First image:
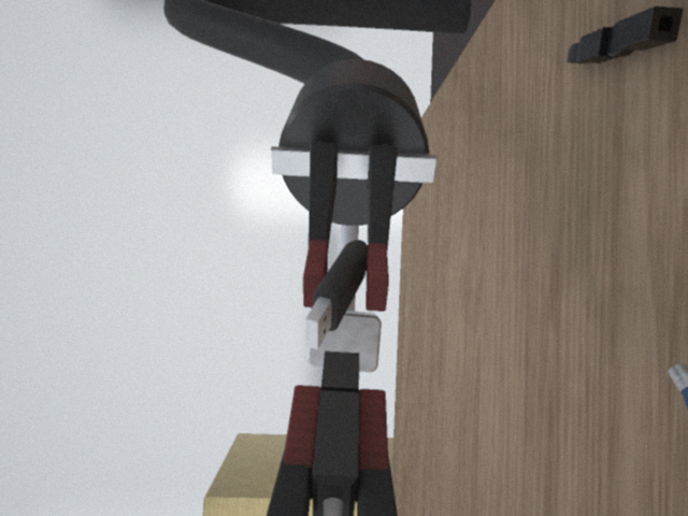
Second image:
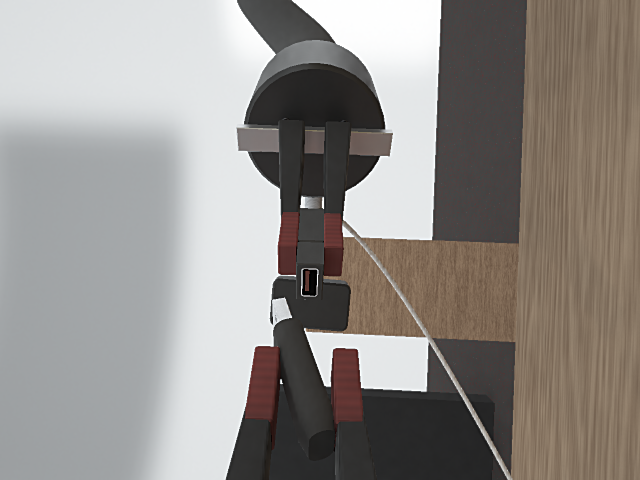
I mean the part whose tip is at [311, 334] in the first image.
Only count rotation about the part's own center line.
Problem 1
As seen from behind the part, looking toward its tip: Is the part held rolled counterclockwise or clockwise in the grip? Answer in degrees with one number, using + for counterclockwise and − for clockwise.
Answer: 0
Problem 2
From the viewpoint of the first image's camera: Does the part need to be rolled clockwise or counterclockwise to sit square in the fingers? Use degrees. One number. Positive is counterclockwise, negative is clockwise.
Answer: 0
